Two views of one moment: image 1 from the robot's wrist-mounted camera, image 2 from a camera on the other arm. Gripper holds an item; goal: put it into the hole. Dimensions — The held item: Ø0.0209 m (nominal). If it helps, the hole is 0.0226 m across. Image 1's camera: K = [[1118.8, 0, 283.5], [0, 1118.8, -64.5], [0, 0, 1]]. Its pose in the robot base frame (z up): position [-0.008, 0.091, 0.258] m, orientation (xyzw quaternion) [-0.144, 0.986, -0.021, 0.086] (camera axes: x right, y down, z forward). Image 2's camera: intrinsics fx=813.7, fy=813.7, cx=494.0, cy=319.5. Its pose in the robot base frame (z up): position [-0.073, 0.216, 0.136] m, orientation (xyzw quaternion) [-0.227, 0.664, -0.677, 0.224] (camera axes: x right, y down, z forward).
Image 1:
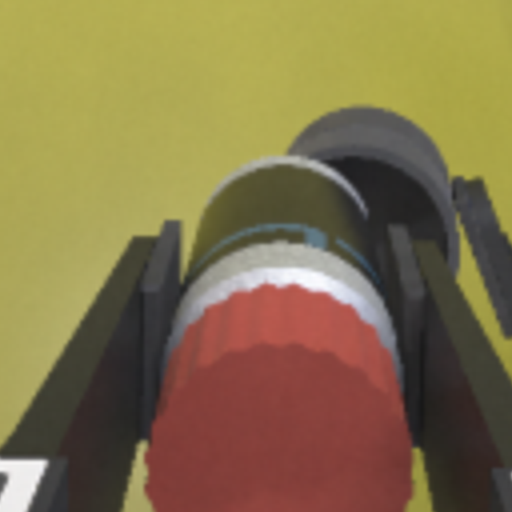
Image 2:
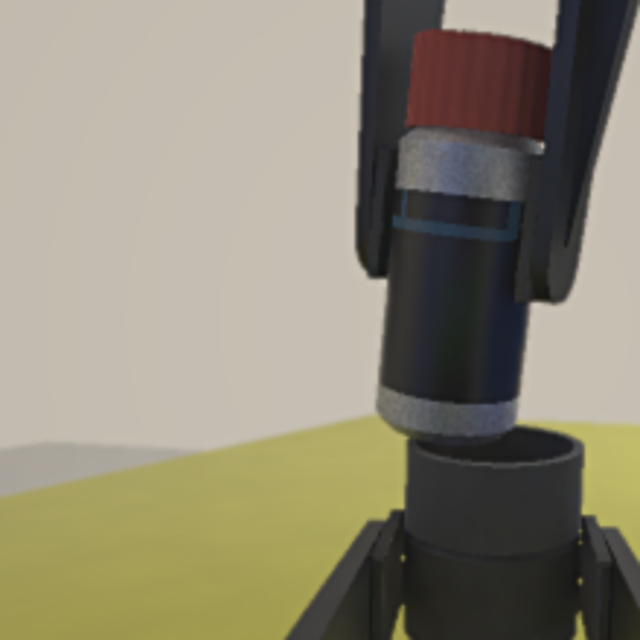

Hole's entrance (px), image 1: (355, 248)
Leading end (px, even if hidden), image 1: (284, 236)
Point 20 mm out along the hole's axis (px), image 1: (346, 307)
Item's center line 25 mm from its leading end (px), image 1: (282, 316)
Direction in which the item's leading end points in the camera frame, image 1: [0.01, -0.05, 1.00]
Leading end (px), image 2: (445, 426)
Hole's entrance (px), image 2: (495, 442)
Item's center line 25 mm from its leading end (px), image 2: (463, 258)
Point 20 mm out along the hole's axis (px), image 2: (499, 302)
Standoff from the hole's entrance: 1 mm
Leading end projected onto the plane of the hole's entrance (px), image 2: (444, 433)
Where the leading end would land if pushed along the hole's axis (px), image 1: (285, 233)
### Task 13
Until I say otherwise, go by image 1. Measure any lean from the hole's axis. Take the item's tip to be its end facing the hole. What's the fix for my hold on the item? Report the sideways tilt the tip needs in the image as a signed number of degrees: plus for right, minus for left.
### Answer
6°
